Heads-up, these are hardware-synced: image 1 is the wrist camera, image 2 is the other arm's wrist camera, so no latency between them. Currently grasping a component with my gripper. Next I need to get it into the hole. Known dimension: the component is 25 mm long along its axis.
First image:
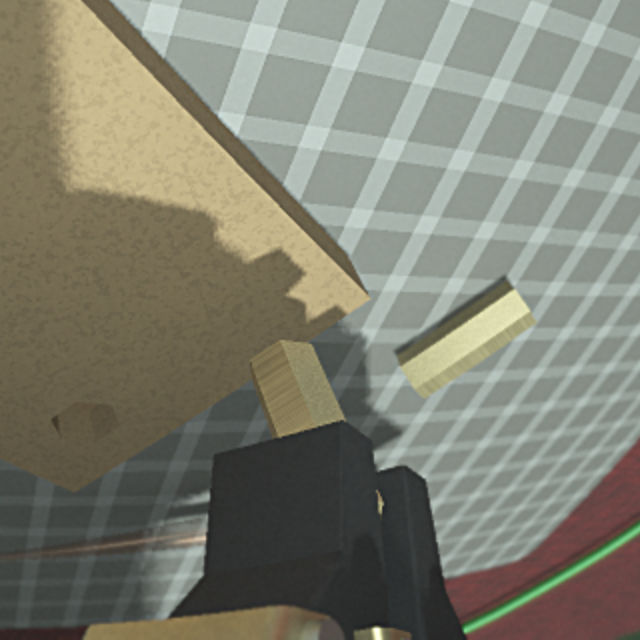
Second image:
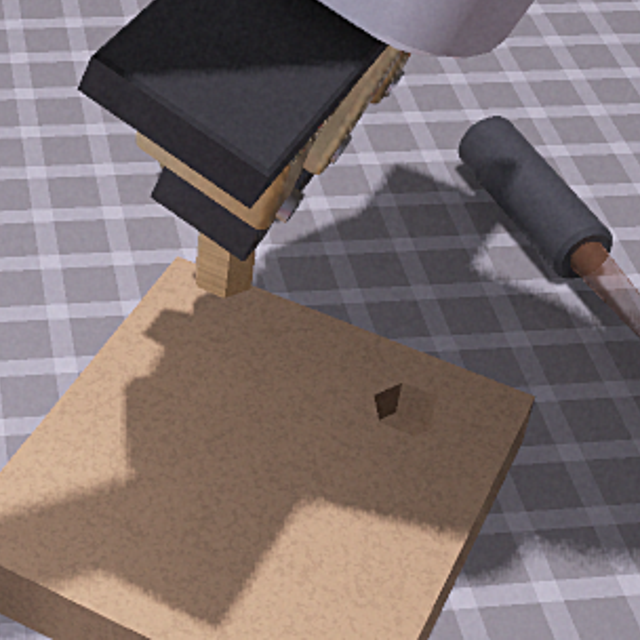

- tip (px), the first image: [281, 363]
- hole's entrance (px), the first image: [85, 422]
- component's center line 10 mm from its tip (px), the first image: [305, 421]
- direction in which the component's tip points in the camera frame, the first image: [-0.33, -0.56, 0.76]
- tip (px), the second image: [223, 277]
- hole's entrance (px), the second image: [408, 409]
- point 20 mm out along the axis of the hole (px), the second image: [429, 311]
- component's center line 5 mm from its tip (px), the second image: [225, 252]
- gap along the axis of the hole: 0.009 m
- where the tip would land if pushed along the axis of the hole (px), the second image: [217, 321]
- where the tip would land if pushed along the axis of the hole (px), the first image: [262, 314]
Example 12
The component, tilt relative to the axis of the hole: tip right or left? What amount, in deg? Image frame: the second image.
0 degrees
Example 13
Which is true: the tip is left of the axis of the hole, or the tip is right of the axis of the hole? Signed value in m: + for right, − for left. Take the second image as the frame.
-0.031
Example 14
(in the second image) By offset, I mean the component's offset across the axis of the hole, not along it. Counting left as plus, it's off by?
31 mm
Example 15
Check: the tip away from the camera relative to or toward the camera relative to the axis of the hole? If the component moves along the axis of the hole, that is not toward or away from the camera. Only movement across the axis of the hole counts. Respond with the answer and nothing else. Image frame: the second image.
away
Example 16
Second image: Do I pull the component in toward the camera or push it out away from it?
Pull it in toward the camera, 12 mm.
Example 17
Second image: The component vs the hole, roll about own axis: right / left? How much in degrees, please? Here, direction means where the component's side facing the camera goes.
left, 1 degree
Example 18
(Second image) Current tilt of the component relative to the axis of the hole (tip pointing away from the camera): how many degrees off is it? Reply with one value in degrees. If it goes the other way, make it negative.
0
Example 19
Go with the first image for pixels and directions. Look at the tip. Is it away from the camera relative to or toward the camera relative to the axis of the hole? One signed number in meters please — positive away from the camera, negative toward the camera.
-0.015
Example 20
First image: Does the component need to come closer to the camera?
No.
